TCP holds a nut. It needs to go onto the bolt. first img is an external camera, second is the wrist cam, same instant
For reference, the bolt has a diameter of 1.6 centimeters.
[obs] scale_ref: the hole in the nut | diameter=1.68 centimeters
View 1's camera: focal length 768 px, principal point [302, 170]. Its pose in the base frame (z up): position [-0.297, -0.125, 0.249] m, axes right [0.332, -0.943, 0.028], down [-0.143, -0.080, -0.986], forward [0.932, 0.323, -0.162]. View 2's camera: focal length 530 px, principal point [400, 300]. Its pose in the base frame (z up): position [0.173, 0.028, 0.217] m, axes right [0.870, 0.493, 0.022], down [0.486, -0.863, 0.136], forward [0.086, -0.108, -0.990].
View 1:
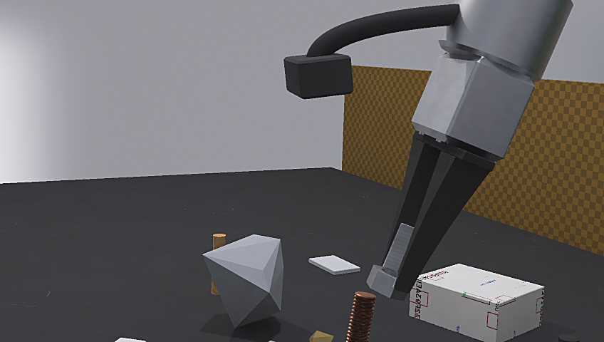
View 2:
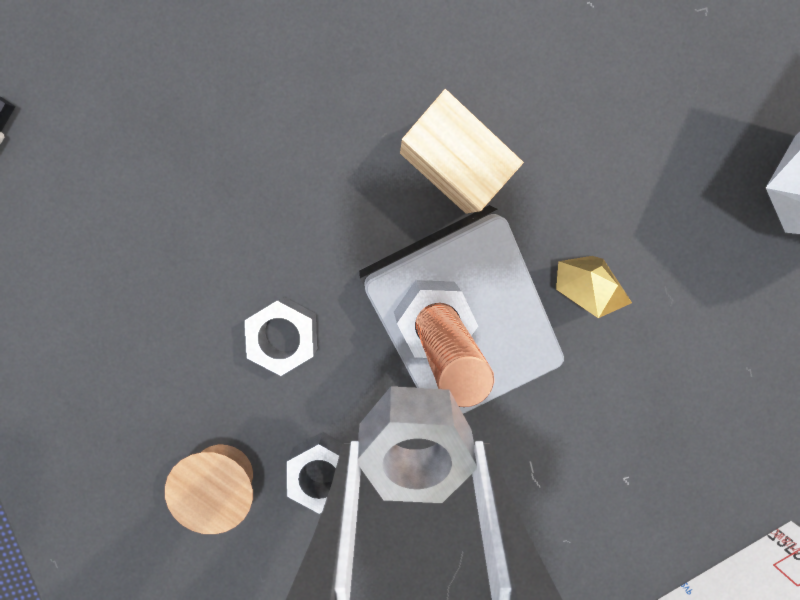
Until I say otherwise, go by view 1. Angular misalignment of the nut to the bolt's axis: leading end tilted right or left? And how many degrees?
left, 13°
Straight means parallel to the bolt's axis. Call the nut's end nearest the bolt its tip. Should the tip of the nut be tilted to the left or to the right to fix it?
The tip should be tilted to the right.
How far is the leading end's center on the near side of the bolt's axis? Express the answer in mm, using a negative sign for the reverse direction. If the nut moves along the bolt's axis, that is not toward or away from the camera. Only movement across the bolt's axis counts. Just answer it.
11.4
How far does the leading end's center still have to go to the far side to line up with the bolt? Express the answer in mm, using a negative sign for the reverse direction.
11.4
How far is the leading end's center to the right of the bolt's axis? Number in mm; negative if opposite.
12.9
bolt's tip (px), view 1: [365, 294]
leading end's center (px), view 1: [384, 291]
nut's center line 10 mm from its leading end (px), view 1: [390, 278]
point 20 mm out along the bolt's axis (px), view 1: [370, 266]
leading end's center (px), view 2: [415, 426]
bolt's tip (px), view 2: [467, 382]
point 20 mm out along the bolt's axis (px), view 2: [485, 420]
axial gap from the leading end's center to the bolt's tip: 6.7 mm
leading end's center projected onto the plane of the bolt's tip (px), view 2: [412, 413]
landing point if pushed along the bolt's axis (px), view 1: [383, 301]
